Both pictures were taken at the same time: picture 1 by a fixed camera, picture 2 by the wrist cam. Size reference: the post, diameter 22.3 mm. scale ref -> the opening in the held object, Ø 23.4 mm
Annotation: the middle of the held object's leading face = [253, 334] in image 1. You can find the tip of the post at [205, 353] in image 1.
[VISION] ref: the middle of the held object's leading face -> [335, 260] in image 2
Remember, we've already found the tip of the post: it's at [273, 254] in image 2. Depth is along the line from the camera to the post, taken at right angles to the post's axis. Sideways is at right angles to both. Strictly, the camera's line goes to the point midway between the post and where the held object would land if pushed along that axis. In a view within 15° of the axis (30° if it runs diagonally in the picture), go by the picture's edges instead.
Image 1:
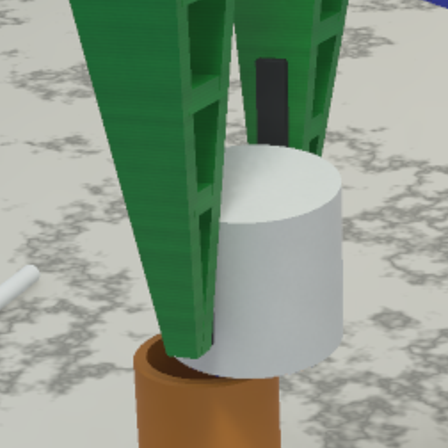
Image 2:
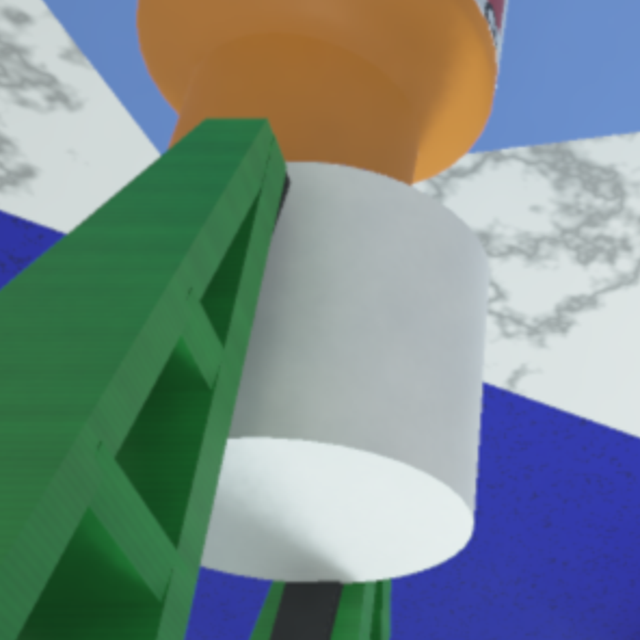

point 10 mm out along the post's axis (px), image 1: [202, 293]
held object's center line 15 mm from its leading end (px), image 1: [250, 246]
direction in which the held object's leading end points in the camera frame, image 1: [0.05, 0.90, 0.43]
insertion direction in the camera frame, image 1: [0.05, 0.93, 0.36]
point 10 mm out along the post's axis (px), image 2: [250, 340]
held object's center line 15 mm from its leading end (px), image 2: [314, 404]
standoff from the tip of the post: 0.31 cm
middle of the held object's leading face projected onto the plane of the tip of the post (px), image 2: [340, 235]
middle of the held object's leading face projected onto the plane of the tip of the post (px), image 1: [254, 352]
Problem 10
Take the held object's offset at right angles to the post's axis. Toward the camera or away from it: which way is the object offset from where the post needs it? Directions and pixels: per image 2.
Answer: Toward
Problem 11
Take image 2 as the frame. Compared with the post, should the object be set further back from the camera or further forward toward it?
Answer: Further back
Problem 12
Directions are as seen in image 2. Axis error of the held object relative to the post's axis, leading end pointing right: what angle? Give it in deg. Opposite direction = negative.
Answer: -3.2
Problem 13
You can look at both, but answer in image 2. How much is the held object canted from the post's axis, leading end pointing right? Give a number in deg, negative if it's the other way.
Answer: -3.2
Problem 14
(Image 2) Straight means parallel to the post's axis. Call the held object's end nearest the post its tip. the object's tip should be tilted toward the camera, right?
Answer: no
